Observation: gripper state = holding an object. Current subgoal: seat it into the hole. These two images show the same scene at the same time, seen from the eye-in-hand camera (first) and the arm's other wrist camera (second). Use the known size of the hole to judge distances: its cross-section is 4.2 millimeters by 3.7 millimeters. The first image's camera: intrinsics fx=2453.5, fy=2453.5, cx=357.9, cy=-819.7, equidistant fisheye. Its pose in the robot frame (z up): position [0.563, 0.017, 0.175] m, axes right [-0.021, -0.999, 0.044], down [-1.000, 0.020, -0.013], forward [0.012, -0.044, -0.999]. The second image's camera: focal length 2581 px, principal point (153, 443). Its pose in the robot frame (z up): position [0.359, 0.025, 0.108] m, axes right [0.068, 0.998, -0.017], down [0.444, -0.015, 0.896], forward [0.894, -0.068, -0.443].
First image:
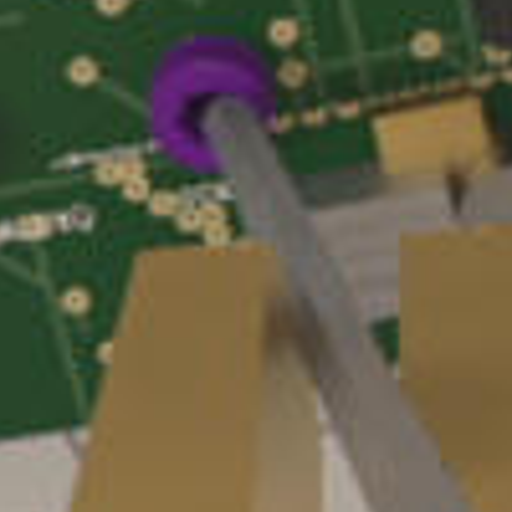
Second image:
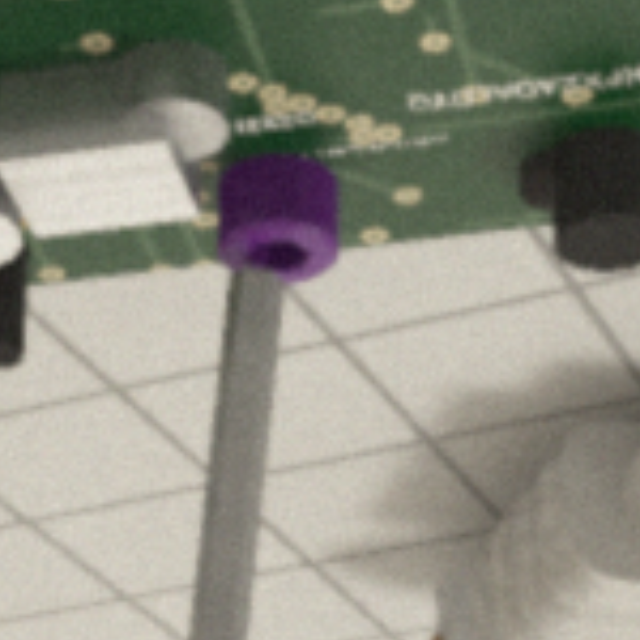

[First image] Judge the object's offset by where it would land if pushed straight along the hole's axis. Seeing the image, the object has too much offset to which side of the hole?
The right
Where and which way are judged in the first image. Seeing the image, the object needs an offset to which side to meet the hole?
The left
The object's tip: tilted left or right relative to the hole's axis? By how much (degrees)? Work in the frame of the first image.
Left, 6 degrees
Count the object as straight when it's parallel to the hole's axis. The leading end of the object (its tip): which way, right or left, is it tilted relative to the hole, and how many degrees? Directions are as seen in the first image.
Left, 6°
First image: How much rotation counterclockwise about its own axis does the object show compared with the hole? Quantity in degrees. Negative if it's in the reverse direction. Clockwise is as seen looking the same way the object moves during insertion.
-14
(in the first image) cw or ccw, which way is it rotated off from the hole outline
cw
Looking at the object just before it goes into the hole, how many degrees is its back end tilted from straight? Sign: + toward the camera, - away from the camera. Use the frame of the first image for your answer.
+9°
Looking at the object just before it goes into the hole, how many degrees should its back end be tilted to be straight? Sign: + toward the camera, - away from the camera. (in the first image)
-9°
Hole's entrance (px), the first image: (209, 118)
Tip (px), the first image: (229, 121)
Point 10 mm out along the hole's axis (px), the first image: (206, 176)
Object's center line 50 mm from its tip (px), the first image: (337, 345)
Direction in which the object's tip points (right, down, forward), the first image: [-0.15, 0.17, 0.97]
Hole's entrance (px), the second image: (278, 257)
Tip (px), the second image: (257, 276)
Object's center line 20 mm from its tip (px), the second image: (225, 573)
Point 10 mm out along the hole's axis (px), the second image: (279, 394)
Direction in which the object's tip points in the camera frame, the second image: [0.11, -0.95, 0.29]
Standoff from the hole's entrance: 1 mm
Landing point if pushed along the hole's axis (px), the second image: (257, 259)
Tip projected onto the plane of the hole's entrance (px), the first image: (230, 114)
